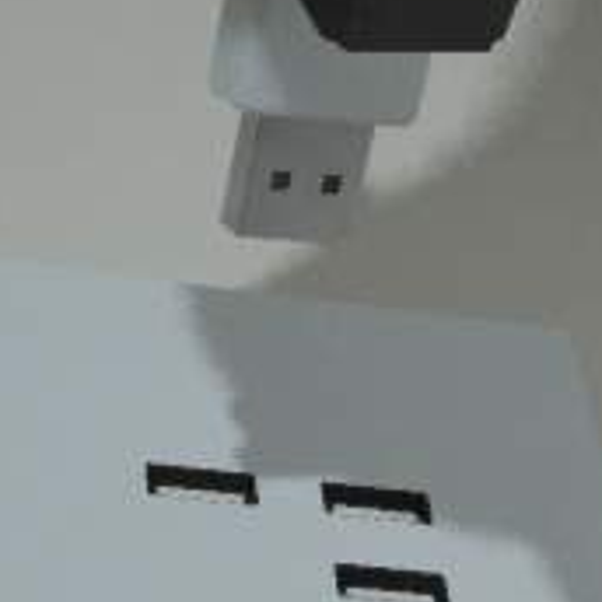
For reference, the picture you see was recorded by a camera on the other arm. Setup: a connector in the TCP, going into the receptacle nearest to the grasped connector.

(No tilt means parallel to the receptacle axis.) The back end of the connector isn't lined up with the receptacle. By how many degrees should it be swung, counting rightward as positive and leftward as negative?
+5°

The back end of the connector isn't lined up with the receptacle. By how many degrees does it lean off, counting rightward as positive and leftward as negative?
-5°

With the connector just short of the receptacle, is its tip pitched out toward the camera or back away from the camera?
Out toward the camera

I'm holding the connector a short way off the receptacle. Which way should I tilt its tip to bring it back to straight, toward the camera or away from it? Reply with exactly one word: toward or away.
away

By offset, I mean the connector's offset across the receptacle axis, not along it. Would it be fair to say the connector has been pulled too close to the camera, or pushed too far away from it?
pulled
